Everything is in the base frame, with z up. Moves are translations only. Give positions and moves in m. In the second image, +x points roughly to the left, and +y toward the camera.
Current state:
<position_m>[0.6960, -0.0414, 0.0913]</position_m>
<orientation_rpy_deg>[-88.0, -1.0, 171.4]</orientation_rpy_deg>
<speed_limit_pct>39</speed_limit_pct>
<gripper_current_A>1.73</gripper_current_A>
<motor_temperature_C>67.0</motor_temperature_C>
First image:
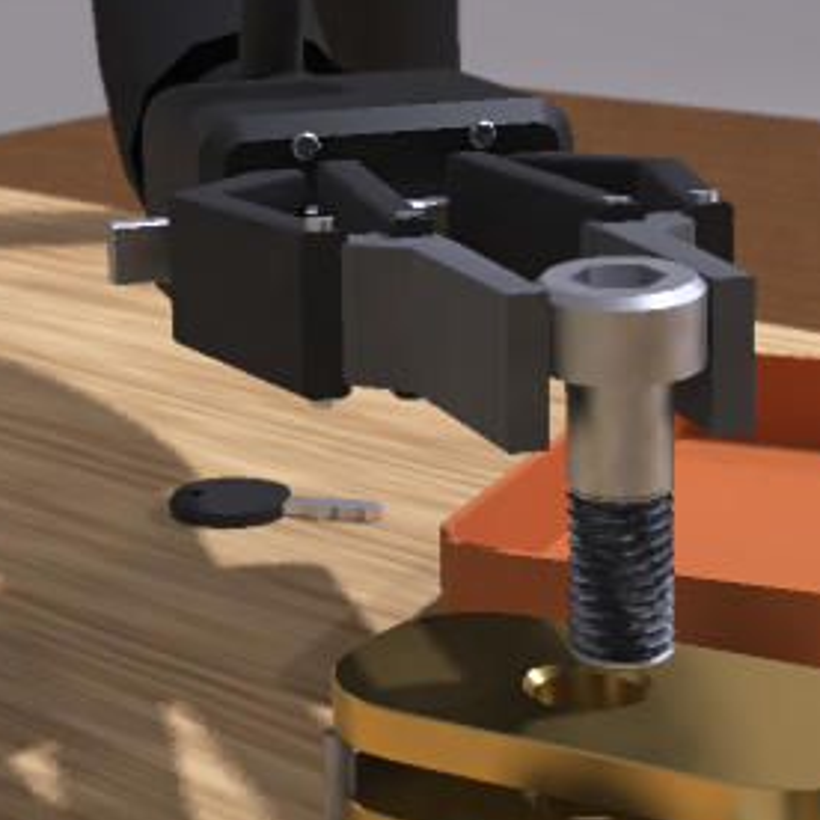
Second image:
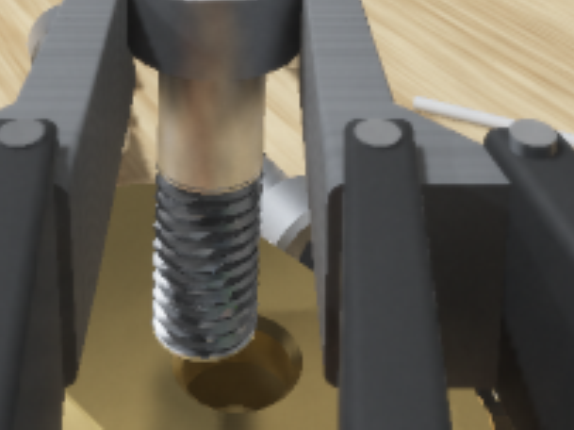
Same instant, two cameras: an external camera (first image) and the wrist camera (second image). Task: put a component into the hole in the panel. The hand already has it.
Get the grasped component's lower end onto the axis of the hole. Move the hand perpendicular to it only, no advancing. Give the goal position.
[0.6912, -0.0401, 0.0913]
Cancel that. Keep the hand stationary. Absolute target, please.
[0.6960, -0.0414, 0.0913]
